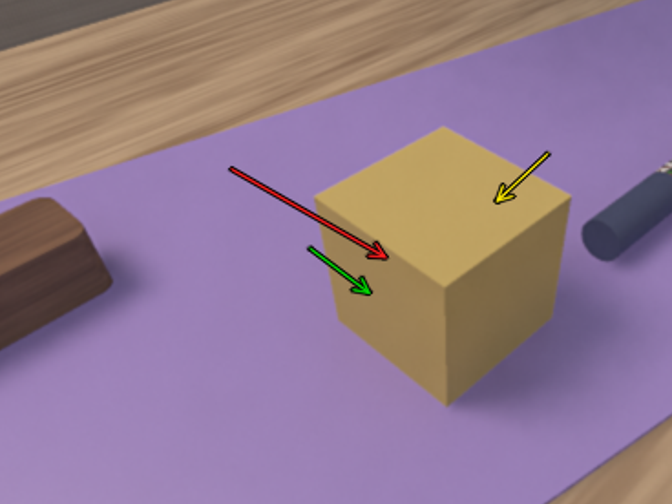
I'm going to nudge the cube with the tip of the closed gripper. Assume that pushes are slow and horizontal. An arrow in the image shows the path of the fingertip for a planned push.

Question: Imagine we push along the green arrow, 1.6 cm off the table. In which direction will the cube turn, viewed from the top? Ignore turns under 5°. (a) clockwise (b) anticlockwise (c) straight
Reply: b
